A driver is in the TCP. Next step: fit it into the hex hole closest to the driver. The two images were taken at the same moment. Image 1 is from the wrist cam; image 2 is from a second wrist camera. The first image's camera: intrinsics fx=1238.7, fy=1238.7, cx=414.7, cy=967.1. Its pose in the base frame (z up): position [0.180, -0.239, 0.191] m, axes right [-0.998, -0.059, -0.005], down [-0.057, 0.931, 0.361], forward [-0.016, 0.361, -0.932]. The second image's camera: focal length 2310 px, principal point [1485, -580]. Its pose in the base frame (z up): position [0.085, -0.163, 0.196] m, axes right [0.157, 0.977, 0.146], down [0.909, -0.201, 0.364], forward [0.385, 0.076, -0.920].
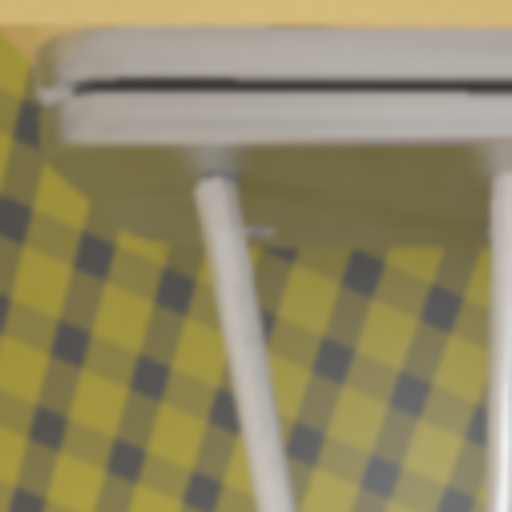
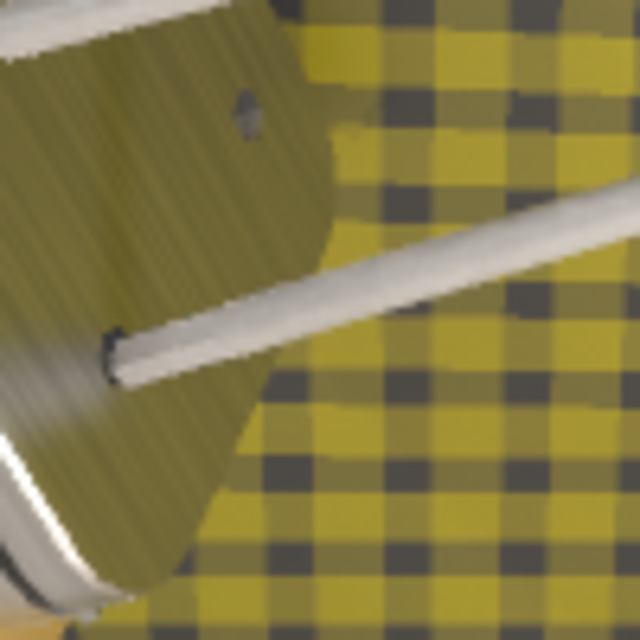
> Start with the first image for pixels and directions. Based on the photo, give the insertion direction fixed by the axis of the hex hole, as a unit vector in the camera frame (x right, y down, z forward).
[0.01, -0.93, -0.36]

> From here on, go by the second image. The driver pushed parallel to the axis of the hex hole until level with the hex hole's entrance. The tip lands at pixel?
[121, 363]

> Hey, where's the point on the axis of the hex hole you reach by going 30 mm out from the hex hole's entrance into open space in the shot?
[504, 251]

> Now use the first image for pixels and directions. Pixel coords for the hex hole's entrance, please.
[221, 177]

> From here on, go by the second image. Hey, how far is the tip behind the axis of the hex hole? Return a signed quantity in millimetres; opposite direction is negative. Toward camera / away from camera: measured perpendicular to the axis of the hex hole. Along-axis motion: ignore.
0.5

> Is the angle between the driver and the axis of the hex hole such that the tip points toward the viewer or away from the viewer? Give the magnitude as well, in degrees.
away, 16°

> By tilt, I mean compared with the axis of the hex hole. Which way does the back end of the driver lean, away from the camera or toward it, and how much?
Toward the camera, 16 degrees.

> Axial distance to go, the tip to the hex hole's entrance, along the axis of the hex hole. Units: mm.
0.6 mm

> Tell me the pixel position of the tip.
[129, 361]

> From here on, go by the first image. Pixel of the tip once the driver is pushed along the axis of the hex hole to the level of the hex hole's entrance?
[213, 177]

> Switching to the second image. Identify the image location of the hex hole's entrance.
[116, 356]

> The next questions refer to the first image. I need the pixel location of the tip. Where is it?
[214, 184]

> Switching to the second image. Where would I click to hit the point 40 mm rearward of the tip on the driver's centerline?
[564, 227]

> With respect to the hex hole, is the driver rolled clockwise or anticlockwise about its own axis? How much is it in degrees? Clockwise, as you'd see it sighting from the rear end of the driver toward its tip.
Hard to tell from this view: probably between 16° clockwise and 31° anticlockwise. A closer look or another angle would help.

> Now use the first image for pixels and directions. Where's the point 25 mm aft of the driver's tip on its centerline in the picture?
[263, 438]
